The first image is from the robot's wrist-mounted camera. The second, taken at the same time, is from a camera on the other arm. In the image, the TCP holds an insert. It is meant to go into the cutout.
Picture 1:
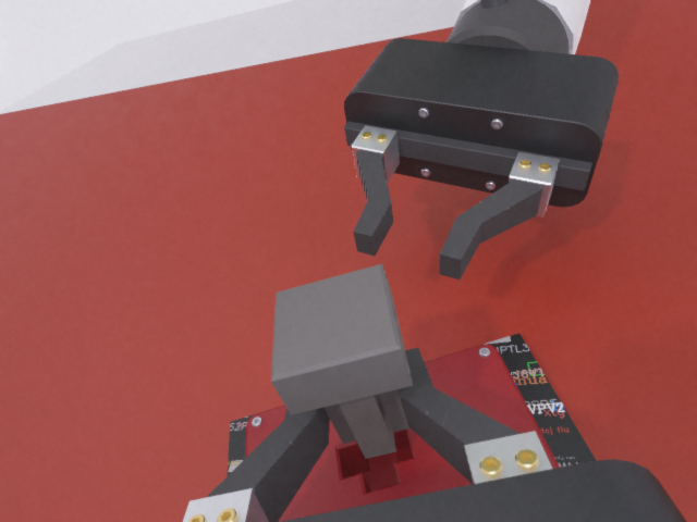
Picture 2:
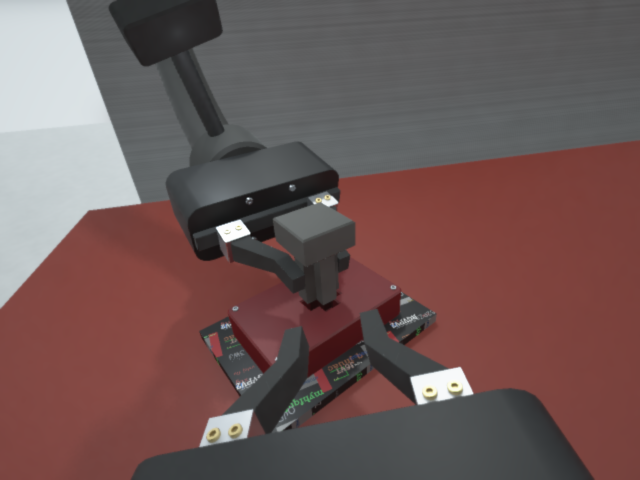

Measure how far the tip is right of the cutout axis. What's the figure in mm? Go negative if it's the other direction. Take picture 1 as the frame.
4.9

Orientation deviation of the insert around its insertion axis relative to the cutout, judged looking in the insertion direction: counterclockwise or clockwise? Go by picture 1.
clockwise

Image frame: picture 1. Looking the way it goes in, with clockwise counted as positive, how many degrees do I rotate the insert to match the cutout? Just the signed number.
-4

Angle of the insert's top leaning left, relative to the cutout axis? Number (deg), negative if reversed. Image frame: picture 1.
0

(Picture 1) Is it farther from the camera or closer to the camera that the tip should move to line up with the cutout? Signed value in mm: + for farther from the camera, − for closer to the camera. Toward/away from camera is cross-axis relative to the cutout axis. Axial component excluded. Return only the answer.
-3.7

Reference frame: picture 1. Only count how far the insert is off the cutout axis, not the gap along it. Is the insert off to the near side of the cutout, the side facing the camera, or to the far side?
far

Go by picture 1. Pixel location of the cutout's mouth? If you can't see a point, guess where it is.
x=374, y=451

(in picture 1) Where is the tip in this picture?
x=377, y=424

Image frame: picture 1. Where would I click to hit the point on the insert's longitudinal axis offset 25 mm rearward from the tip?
x=358, y=381

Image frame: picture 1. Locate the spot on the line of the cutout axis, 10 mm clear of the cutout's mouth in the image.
x=367, y=436

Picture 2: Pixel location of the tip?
x=319, y=293

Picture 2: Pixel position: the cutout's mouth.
x=320, y=297

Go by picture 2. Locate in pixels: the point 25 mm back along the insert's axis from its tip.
x=316, y=263

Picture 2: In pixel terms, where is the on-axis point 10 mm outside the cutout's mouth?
x=320, y=286

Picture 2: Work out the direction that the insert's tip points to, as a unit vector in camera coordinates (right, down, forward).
[0.06, 0.85, 0.53]

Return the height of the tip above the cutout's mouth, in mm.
8.9

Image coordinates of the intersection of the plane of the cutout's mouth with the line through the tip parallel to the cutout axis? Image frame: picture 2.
x=320, y=303

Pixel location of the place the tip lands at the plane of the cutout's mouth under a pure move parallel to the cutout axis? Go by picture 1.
x=382, y=437

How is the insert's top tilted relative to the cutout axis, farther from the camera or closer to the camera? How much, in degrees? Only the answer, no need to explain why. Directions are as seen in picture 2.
0 degrees

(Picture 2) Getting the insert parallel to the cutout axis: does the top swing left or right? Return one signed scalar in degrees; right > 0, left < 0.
0
